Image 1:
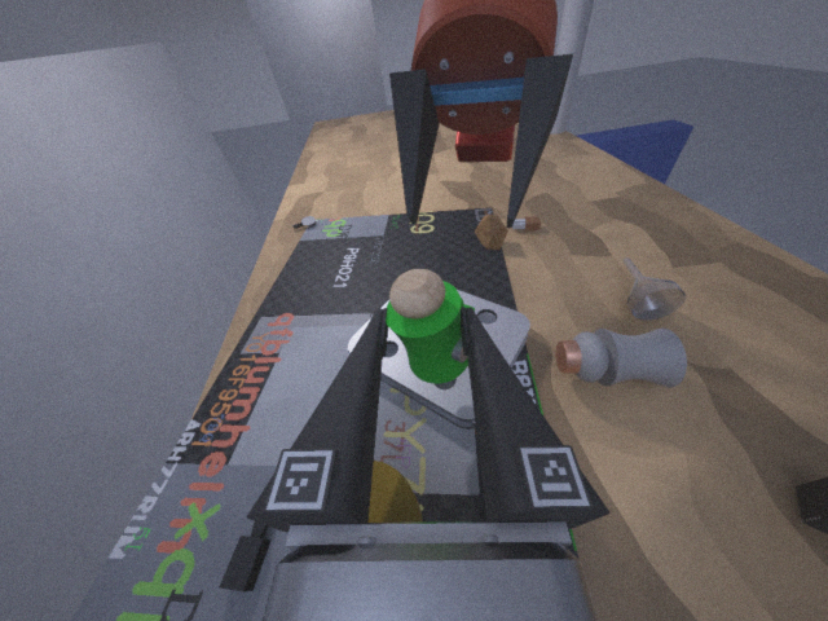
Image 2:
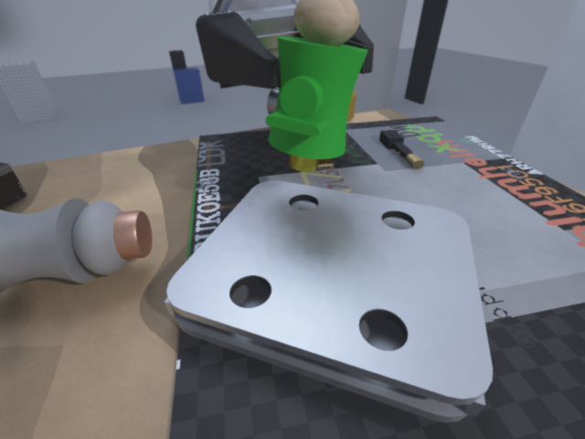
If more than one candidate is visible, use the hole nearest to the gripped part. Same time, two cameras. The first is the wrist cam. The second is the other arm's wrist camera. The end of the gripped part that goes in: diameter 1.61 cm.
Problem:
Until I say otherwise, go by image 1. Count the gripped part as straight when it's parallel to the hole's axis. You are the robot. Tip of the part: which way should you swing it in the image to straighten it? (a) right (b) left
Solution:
b

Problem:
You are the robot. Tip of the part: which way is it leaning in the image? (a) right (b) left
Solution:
a

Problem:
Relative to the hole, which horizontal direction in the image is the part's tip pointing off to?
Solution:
Right

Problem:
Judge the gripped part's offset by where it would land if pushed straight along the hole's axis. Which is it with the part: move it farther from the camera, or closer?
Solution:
Move it farther from the camera, 2.4 mm.
